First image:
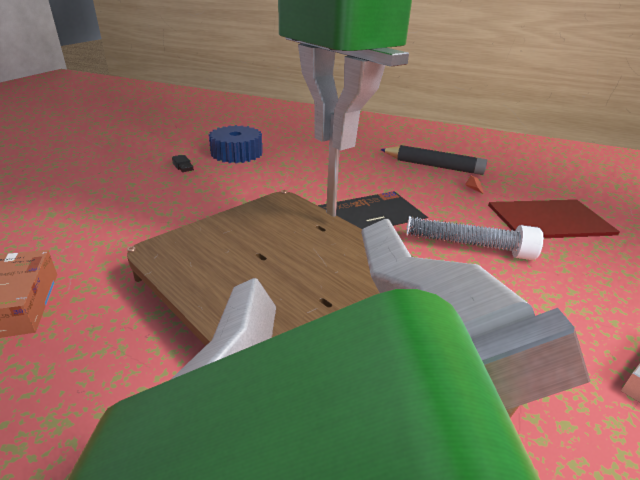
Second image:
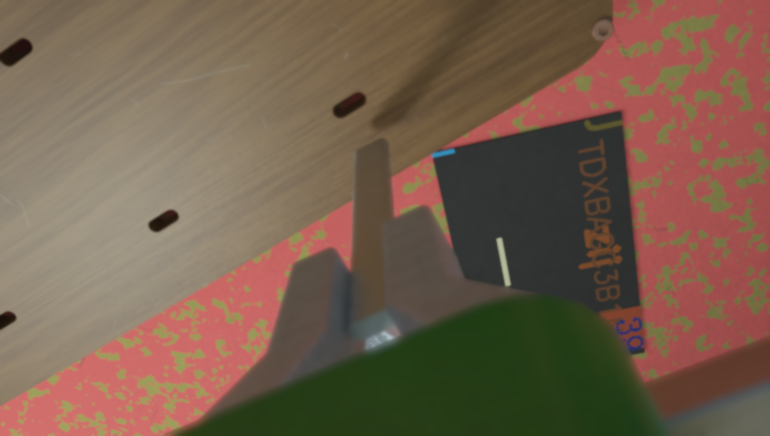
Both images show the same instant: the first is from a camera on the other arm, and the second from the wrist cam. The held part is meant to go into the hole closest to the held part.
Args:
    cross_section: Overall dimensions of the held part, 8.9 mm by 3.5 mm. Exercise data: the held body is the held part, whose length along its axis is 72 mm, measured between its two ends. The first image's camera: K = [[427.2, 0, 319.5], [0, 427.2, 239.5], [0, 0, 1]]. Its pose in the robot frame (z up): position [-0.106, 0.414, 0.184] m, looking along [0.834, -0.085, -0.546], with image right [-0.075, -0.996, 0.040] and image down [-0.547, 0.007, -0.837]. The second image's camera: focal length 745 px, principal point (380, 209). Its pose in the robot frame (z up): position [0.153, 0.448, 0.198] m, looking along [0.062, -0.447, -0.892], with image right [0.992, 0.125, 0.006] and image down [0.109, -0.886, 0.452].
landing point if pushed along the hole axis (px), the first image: (330, 223)
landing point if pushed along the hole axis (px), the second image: (371, 137)

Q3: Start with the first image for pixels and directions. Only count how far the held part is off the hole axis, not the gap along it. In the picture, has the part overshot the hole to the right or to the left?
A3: It has overshot to the right.

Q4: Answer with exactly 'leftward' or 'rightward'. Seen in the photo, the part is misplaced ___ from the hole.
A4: rightward
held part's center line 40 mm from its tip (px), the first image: (333, 161)
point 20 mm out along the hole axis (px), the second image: (346, 134)
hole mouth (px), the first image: (320, 228)
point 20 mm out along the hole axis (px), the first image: (321, 203)
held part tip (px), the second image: (371, 149)

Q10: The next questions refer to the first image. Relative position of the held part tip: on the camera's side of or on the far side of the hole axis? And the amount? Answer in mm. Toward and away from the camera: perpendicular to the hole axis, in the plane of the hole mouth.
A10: far side, 7.2 mm

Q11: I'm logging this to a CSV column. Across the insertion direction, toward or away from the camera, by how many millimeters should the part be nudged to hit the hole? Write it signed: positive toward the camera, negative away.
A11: 7.2
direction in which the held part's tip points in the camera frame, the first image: [-0.03, 0.84, 0.54]
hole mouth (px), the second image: (349, 105)

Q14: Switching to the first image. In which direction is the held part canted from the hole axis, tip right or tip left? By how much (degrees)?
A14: right, 0.5°

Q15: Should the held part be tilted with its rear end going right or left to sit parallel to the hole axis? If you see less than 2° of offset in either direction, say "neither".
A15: neither

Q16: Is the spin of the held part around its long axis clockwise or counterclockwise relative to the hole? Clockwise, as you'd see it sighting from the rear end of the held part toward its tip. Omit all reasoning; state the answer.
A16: clockwise

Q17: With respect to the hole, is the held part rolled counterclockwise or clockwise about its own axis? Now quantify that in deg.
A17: clockwise, 5.8°
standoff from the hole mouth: 8.3 mm
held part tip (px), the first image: (330, 213)

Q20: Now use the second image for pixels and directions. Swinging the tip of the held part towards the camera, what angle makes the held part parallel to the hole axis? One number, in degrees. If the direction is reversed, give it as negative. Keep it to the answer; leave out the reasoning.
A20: 0.4

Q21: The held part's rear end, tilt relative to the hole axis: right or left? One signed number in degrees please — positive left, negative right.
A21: -0.6
